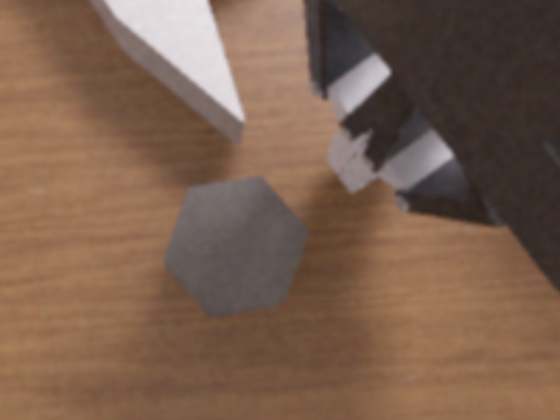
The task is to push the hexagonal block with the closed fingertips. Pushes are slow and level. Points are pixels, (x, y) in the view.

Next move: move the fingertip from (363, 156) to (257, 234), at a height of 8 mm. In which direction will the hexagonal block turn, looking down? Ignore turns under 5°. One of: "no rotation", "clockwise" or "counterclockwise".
no rotation
